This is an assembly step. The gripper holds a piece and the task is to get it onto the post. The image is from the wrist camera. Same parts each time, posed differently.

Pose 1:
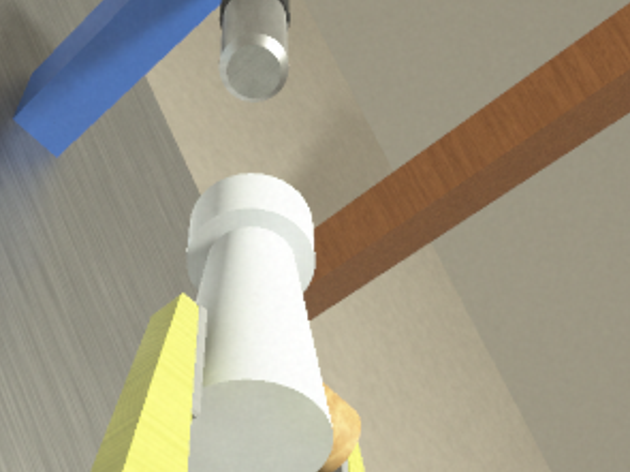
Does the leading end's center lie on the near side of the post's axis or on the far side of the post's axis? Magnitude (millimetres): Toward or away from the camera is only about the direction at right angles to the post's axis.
0.0 mm

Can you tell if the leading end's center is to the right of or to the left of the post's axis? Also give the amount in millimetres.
0.0 mm
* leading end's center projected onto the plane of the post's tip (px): [253, 72]

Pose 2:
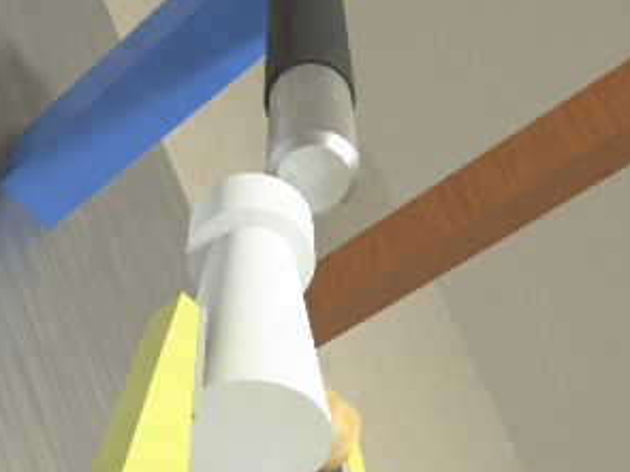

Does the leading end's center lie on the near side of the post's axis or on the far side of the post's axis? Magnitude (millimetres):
far side, 10.1 mm

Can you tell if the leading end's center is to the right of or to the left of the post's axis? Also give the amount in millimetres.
left, 11.9 mm
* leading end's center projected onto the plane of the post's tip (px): [251, 226]

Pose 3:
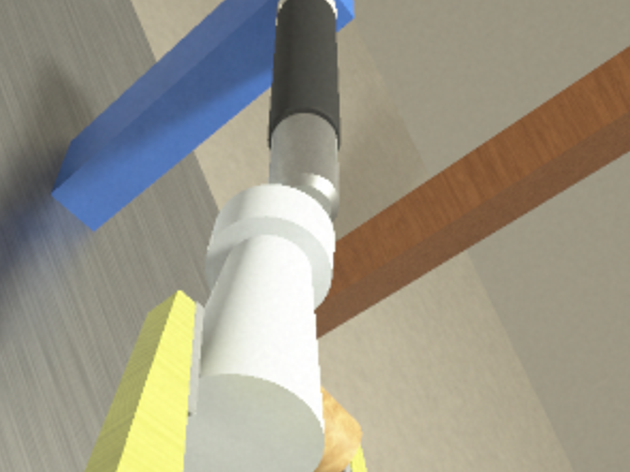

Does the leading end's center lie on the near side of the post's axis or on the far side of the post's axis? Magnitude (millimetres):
near side, 17.5 mm

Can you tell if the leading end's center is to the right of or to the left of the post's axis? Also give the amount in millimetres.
left, 6.2 mm
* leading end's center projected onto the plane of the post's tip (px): [279, 143]

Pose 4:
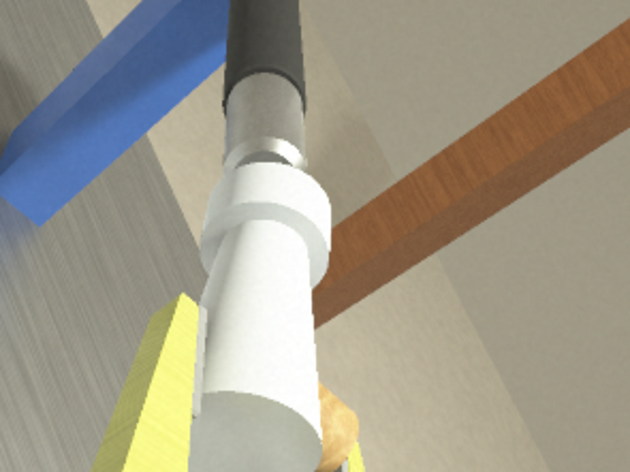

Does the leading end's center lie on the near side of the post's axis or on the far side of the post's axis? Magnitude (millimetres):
near side, 2.3 mm

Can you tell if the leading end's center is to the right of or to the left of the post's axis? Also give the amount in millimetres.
right, 0.9 mm
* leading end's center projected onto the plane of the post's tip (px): [268, 171]

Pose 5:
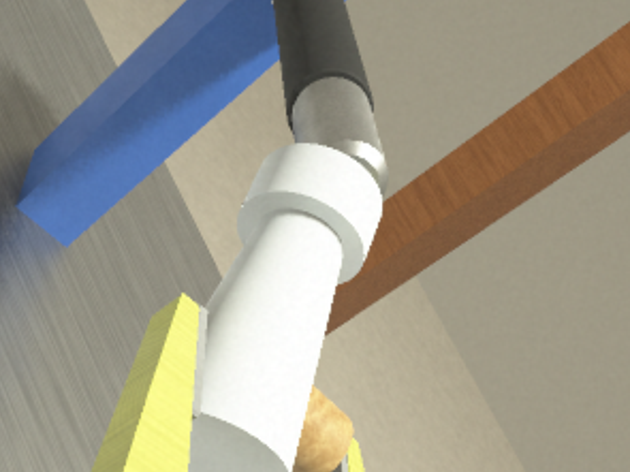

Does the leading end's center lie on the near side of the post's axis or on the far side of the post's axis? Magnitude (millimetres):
near side, 6.7 mm

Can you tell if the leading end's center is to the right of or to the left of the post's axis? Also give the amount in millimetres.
left, 5.1 mm
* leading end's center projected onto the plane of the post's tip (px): [314, 162]

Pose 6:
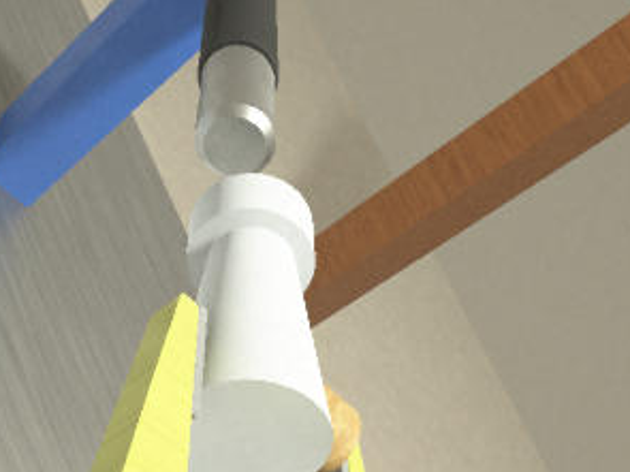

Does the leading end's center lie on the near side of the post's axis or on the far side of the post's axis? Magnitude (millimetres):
far side, 2.2 mm

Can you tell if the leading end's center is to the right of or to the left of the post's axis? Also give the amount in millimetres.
right, 3.9 mm
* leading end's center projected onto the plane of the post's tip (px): [252, 156]

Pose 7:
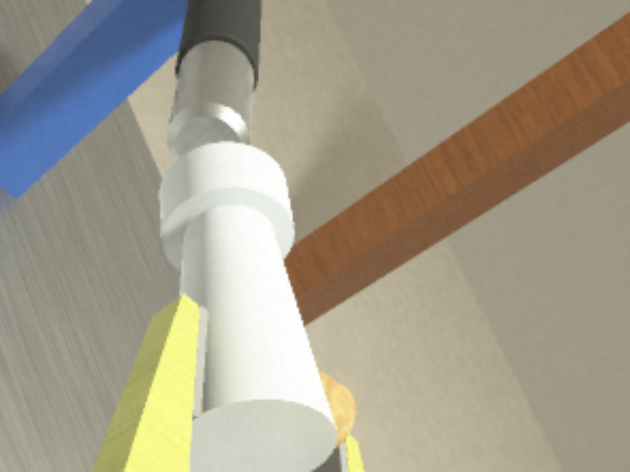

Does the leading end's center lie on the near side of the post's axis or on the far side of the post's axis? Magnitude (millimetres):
near side, 4.7 mm

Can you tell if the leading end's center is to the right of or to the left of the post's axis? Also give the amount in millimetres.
right, 4.0 mm
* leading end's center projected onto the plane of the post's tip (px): [229, 129]

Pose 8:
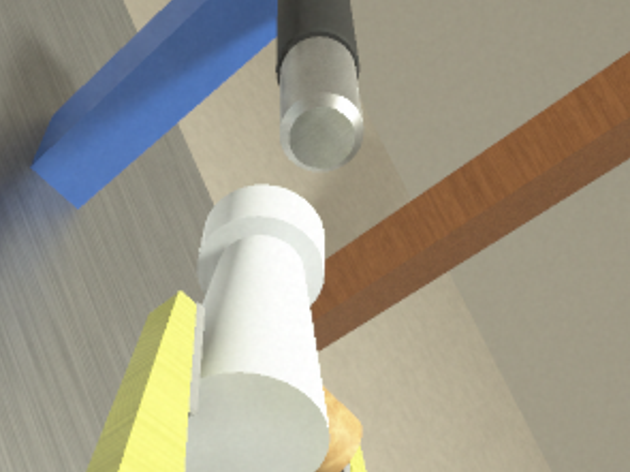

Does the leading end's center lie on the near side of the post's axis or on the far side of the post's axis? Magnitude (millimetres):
far side, 9.4 mm

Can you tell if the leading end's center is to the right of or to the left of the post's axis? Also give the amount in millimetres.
left, 12.2 mm
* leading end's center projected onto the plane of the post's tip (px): [265, 179]
